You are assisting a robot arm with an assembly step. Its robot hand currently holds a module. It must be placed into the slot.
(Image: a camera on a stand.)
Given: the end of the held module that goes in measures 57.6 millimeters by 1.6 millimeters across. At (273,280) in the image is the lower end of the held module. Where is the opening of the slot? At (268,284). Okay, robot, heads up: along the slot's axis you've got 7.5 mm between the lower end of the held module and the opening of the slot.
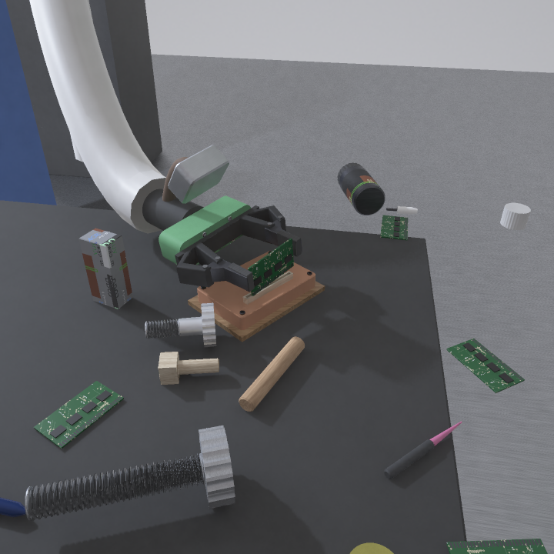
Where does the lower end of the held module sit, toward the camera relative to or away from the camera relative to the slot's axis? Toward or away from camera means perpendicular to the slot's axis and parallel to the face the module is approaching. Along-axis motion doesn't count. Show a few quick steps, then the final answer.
Bottom at (273,280), slot at (268,284)
Gap along the axis ≈ 7.5 mm
Pushed straight in, it lands at (273,286)
Its miss has a component of 2.4 px toward the camera
Scale that way ≈ 0.6 px/mm
Offset = 2.4 / 0.6 = 4.0 mm
Final answer: Toward
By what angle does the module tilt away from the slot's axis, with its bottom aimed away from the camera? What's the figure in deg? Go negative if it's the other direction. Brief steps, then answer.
Bottom at (273,280)
30 mm back along its center line: (270,254)
If it were straight, that would be at (273,253)
The difference has a component of 1.4 px toward the camera
At about 0.57 px/mm, that's 1.4 / 0.57 = 2.5 mm
Its back end leans asin(2.5 / 30) = 5° that way, so its bottom points away from the camera
Final answer: 5
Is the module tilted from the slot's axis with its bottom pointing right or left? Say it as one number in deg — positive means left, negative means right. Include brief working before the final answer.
Bottom at (273,280)
30 mm back along its center line: (270,254)
If it were straight, that would be at (273,253)
The difference has a component of 3.0 px left
At about 1.1 px/mm, that's 3.0 / 1.1 = 2.7 mm
Its back end leans asin(2.7 / 30) = 5° that way, so its bottom points right
Final answer: -5
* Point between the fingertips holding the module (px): (275,264)
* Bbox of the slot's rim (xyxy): [245, 272, 290, 297]
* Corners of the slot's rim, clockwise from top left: (245,296), (289,272), (290,273), (247,297)
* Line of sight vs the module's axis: 51°
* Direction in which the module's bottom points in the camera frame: [0.08, 0.78, 0.62]
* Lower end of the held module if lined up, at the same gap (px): (269,278)
